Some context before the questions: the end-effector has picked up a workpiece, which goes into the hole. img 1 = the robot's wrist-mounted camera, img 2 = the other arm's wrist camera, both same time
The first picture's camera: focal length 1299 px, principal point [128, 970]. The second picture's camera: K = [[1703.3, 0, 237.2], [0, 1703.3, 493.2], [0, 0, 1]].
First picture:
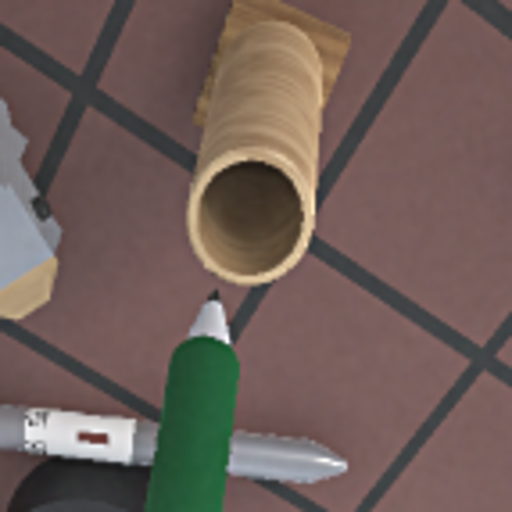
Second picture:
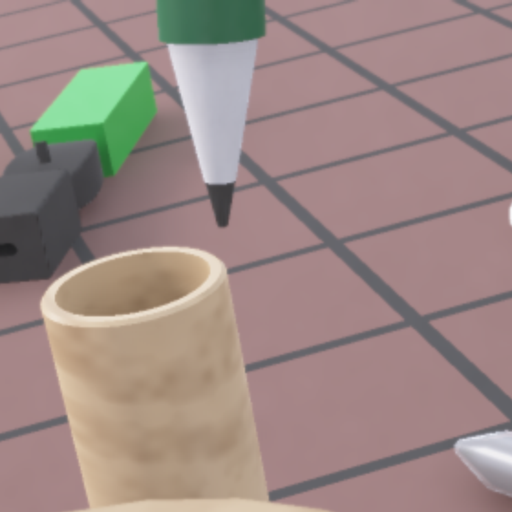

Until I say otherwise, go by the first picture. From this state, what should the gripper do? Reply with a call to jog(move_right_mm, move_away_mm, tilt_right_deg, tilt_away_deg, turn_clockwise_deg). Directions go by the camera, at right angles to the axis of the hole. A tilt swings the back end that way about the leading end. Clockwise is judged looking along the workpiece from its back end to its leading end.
jog(3.2, -9.1, -1, -9, 0)

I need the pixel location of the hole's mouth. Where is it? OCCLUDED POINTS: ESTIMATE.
[249, 219]

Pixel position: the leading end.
[215, 292]

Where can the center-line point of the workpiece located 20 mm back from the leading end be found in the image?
[202, 380]

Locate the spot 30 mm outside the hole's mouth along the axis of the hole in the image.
[235, 315]

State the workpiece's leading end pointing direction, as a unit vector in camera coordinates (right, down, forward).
[0.12, -0.86, 0.50]

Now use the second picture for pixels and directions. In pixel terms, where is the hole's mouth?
[132, 282]

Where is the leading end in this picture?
[222, 226]

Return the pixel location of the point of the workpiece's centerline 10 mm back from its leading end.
[217, 119]

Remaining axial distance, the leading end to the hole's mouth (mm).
3 mm

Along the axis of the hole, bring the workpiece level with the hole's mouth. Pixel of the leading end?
[228, 254]

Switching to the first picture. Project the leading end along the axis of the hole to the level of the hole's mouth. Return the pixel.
[216, 283]
